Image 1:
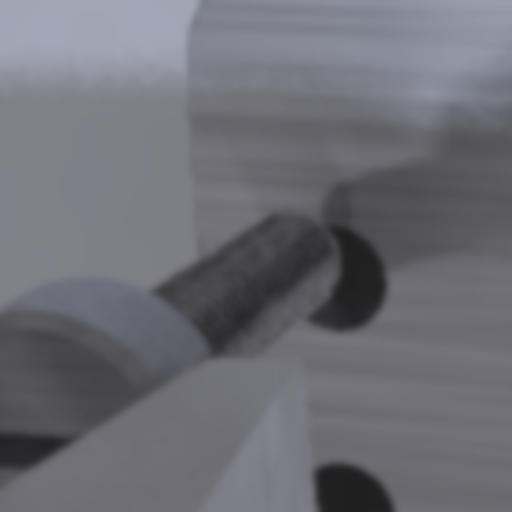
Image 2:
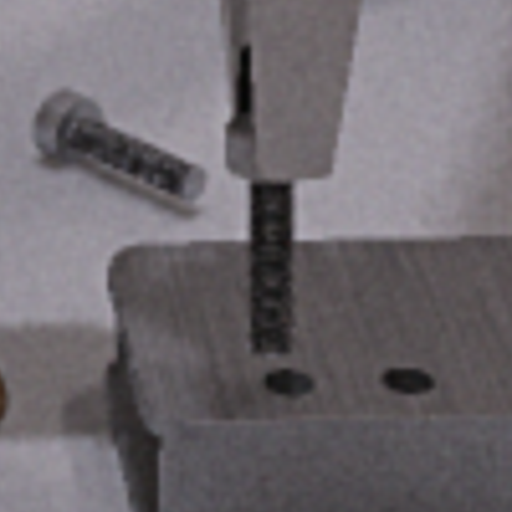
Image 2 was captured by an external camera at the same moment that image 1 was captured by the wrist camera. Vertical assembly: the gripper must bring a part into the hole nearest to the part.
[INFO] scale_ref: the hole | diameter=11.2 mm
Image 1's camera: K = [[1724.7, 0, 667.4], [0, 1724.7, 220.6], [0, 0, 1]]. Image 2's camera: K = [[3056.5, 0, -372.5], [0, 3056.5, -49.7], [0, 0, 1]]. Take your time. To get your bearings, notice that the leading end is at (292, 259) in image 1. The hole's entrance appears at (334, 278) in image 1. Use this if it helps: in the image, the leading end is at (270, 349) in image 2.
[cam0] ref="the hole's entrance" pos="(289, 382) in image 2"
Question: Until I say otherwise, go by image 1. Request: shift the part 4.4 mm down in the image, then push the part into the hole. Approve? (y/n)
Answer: No. Swing the part's tail end 6° left, pivoting on its leading end. Then make that move, and slide it straight in.
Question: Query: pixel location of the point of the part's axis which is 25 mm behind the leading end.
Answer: (192, 335)
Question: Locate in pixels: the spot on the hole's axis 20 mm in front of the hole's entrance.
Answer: (246, 342)
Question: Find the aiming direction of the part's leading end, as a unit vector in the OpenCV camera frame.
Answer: [0.11, -0.22, 0.97]
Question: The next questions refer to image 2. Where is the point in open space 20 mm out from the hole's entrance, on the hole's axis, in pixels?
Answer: (293, 301)
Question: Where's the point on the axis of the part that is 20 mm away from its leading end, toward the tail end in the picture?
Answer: (270, 263)
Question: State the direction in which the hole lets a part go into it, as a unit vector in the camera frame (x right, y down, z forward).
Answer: [0.03, 0.92, 0.39]
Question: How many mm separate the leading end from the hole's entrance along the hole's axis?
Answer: 8.6 mm
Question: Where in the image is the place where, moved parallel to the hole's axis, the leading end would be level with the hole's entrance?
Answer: (268, 384)
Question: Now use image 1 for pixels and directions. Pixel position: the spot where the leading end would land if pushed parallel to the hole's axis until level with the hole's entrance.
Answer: (328, 236)
